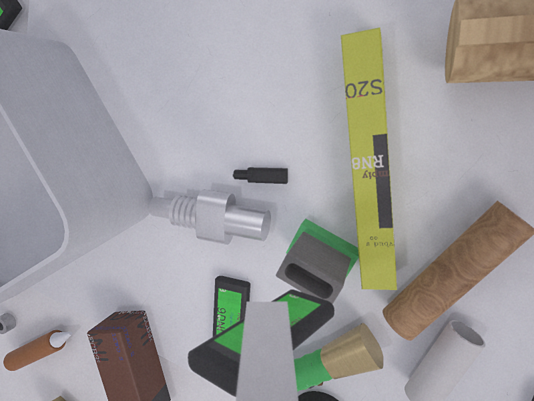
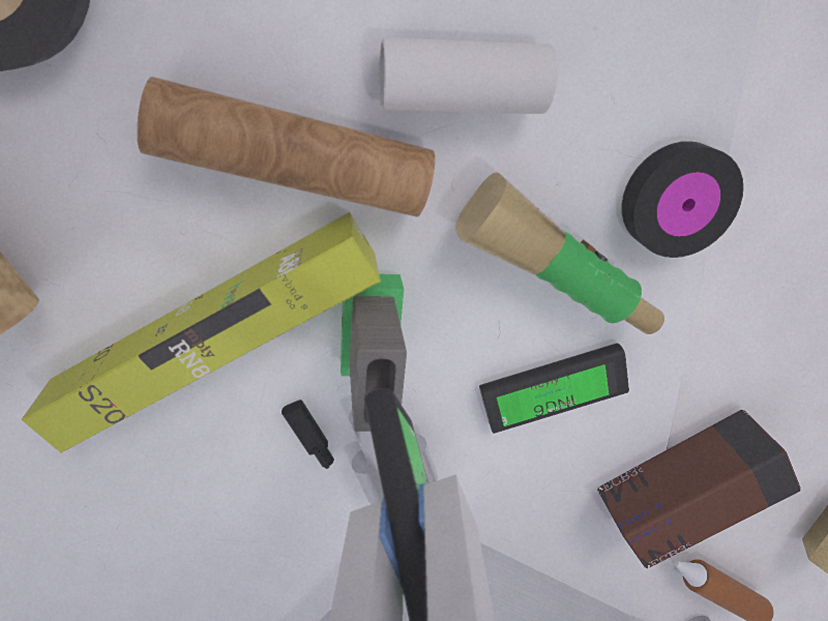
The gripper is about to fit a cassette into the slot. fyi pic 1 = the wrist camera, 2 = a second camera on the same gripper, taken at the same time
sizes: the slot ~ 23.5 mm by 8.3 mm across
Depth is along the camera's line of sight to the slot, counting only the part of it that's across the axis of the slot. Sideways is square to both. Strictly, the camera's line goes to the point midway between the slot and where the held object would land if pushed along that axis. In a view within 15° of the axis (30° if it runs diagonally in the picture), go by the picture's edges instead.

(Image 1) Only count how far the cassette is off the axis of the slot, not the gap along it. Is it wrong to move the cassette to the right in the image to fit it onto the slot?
Yes
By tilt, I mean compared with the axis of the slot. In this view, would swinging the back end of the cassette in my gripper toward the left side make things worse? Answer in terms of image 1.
Yes
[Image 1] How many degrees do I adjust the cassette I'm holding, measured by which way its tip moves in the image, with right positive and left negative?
-19°
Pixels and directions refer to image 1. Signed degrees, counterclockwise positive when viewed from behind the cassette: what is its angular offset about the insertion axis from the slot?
+26
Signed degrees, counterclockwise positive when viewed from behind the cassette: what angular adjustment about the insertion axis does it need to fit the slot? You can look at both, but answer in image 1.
-26
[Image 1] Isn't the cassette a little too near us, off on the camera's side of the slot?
No
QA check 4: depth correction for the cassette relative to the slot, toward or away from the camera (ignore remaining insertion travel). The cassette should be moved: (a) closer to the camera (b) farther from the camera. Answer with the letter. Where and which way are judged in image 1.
a
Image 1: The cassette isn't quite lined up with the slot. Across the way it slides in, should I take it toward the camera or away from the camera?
toward
